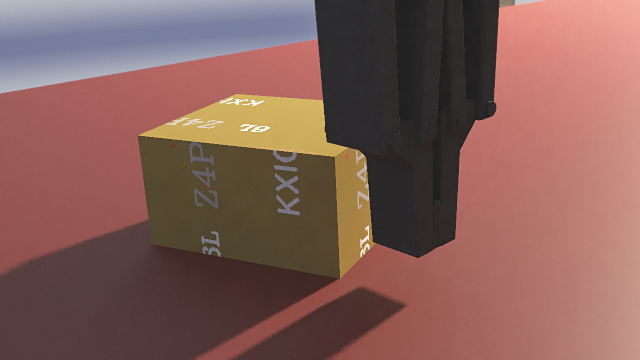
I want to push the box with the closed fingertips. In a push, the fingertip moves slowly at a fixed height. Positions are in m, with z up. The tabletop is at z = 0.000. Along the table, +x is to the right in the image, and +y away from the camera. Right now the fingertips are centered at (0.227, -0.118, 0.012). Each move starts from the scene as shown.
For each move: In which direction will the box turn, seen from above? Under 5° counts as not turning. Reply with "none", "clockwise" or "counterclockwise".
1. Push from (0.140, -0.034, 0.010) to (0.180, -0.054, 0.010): clockwise
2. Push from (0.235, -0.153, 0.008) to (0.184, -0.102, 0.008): clockwise
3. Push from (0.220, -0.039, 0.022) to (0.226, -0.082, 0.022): clockwise
